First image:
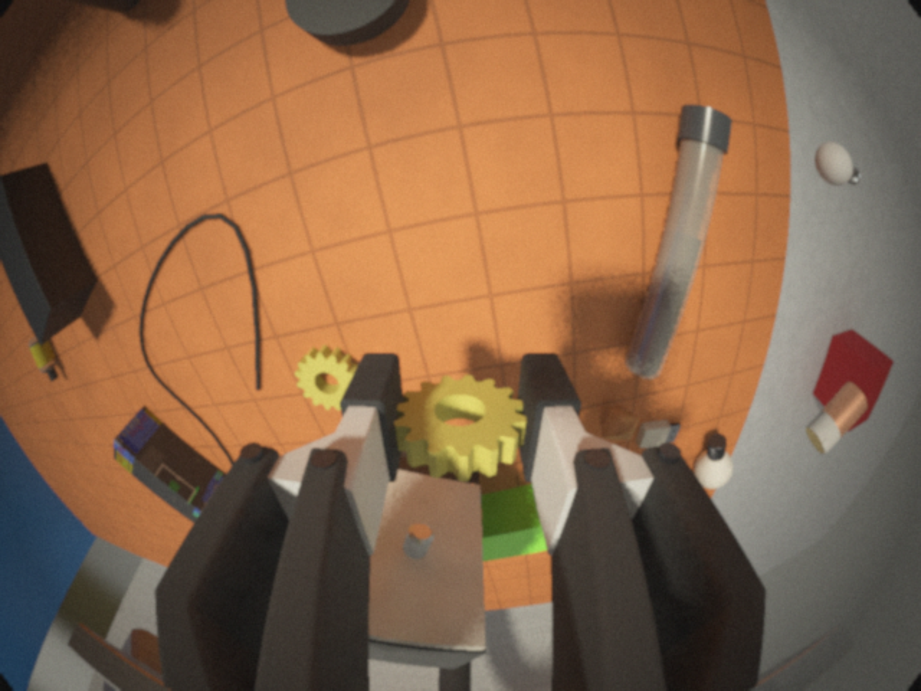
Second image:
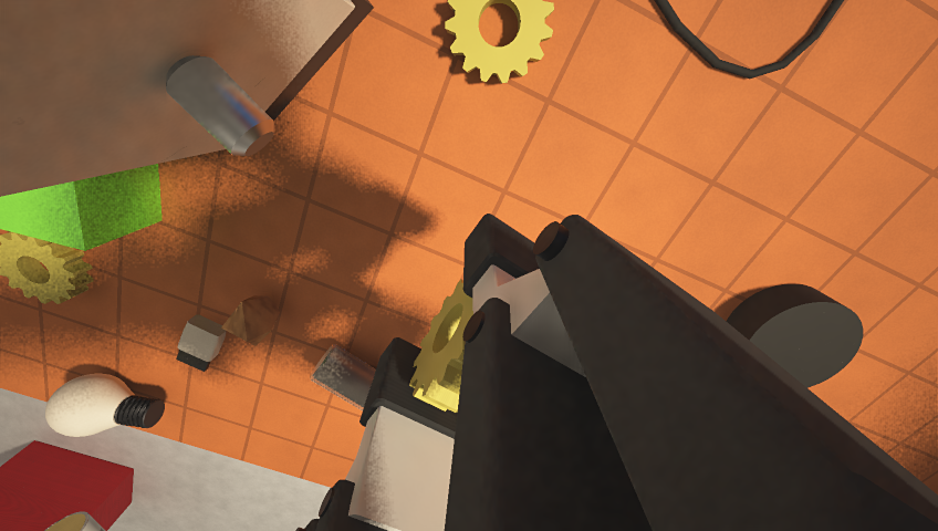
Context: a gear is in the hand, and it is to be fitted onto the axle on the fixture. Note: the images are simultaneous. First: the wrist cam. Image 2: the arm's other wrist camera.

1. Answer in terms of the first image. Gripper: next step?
Swing the gear's back end 16° right, pivoting on its leading end. Then slide it straight on.
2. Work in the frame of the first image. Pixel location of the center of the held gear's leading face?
(459, 434)
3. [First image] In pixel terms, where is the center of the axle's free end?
(422, 531)
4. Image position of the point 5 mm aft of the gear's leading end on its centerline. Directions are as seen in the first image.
(459, 419)
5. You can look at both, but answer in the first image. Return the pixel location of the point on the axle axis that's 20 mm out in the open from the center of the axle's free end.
(433, 503)
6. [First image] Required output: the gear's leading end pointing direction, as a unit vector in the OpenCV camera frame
[0.00, 0.89, 0.45]
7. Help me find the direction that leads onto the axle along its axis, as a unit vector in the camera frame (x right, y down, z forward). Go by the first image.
[-0.27, 0.84, 0.47]
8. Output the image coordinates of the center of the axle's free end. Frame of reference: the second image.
(259, 144)
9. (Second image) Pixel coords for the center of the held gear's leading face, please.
(447, 327)
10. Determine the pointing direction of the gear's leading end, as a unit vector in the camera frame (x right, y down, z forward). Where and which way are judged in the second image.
[-0.83, -0.50, -0.25]
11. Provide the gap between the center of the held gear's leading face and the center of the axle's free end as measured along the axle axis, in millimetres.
55
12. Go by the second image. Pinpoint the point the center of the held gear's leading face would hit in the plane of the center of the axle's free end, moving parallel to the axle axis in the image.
(259, 142)
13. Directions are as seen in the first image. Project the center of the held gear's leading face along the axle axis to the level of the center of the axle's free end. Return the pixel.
(420, 532)
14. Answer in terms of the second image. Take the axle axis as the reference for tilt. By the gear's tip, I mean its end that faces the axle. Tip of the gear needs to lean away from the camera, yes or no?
No
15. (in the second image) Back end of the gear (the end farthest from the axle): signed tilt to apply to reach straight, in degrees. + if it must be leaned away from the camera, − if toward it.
5°
